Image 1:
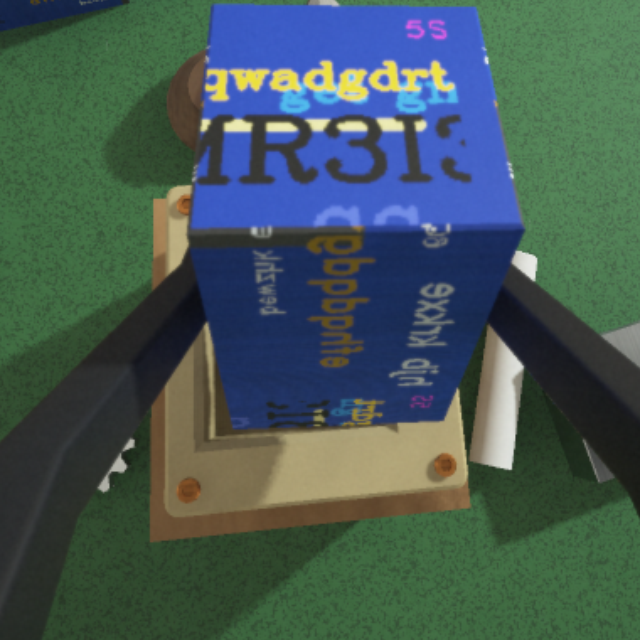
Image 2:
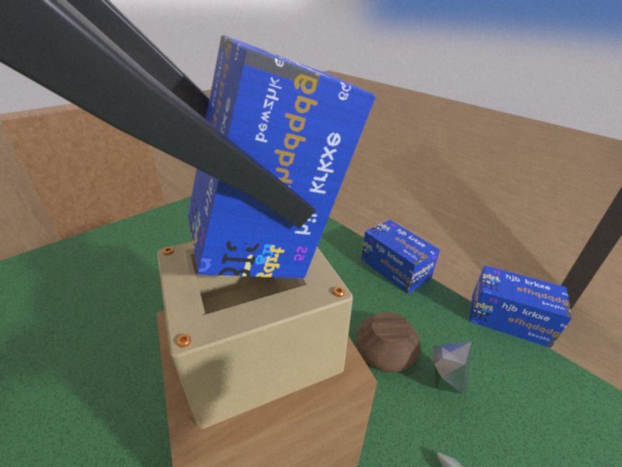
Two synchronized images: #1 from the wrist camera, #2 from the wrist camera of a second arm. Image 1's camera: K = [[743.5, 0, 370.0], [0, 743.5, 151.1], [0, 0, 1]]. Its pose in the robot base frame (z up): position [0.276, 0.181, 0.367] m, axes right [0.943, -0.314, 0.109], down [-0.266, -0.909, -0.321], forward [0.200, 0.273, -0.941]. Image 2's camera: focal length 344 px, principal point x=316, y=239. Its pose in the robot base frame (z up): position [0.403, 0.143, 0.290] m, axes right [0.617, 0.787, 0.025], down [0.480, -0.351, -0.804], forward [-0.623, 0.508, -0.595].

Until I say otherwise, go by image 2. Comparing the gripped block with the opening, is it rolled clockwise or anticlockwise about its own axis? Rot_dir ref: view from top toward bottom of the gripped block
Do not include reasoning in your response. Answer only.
Clockwise
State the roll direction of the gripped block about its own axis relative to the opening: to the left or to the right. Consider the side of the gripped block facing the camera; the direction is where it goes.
Left
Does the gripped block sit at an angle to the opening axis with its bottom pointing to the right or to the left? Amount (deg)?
19° left
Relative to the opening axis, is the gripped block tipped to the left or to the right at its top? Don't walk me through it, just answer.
Right
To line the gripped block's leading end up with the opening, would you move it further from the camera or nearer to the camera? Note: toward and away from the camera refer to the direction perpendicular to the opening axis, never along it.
Further
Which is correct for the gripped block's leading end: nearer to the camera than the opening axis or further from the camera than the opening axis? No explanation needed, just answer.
Nearer
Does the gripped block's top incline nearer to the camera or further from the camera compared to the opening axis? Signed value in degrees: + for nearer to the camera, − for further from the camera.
-4
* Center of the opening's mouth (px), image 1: x=293, y=338
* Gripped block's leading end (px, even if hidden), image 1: x=336, y=328
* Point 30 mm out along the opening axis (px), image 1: x=294, y=326
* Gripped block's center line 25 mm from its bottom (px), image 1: x=340, y=273
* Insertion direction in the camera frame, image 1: [-0.11, 0.32, 0.94]
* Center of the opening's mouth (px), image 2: x=242, y=266
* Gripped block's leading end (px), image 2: x=243, y=246
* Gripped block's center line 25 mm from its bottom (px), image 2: x=258, y=195
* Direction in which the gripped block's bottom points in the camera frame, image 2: [-0.32, 0.84, 0.44]
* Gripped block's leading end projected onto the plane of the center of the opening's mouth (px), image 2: x=247, y=278
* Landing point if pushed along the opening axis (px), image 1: x=331, y=335
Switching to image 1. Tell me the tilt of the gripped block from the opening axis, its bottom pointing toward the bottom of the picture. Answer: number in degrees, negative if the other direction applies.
19
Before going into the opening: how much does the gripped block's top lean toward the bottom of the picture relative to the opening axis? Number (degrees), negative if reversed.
-19
